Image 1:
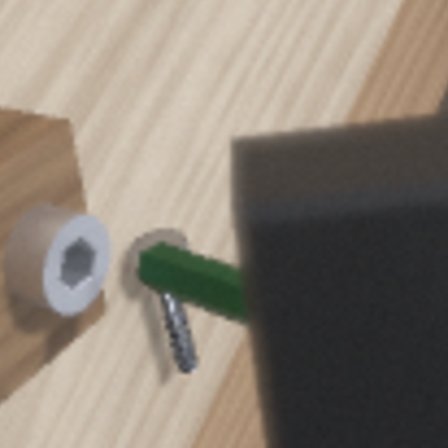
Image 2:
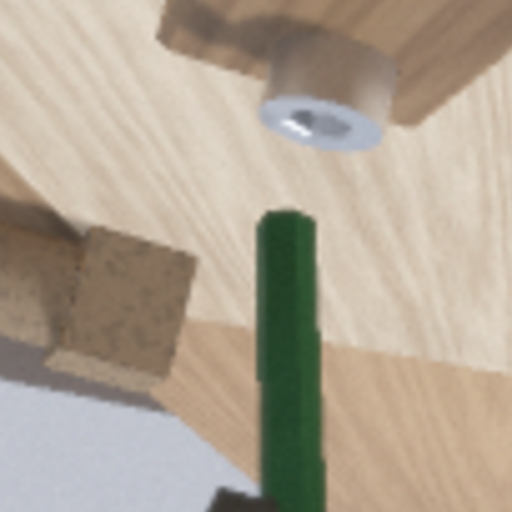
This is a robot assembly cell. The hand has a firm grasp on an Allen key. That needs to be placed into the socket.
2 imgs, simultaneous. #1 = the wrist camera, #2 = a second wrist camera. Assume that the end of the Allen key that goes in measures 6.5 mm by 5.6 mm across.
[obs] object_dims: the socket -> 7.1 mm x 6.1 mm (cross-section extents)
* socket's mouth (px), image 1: (78, 264)
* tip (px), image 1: (154, 265)
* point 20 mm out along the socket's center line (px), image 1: (199, 297)
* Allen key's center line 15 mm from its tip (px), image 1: (222, 289)
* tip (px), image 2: (285, 220)
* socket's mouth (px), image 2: (319, 125)
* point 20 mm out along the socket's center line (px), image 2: (276, 307)
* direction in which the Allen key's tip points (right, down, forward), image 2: [0.01, -0.89, 0.46]
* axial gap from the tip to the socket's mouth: 0.97 cm
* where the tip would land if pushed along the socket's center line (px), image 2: (305, 136)
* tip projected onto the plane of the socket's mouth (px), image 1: (98, 250)
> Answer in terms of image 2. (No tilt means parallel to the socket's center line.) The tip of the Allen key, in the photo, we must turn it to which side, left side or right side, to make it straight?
right
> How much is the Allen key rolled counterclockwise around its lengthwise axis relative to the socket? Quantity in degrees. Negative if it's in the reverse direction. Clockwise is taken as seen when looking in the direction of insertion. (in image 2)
0
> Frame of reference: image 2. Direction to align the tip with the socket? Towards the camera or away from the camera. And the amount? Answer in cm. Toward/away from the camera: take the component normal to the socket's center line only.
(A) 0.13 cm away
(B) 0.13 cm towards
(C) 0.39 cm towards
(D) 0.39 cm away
C
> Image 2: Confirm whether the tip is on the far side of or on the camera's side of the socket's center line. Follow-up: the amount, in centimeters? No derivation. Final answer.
far side, 0.39 cm
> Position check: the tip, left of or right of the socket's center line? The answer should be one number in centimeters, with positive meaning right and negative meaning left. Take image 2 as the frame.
-0.12
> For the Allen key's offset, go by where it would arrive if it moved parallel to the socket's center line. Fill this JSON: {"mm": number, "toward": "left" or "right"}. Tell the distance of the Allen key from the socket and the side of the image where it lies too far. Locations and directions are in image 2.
{"mm": 1.2, "toward": "left"}
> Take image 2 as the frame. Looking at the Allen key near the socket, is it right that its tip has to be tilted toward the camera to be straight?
Yes
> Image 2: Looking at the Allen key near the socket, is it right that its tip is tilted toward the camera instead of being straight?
No
